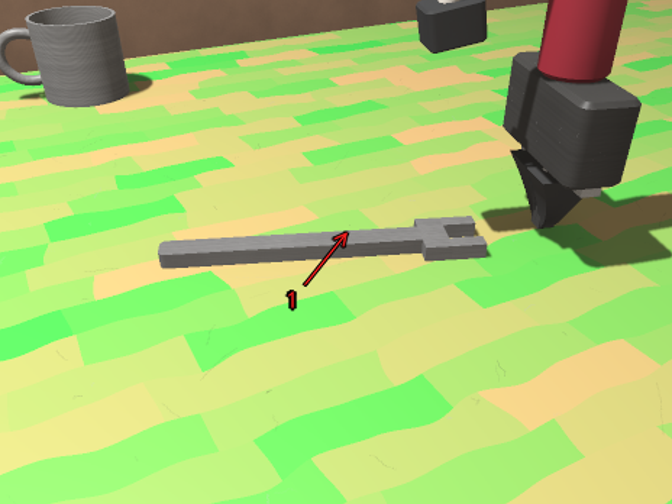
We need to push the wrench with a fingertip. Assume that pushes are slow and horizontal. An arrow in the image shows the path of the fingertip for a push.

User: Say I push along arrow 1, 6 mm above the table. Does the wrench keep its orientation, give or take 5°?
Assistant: Yes.
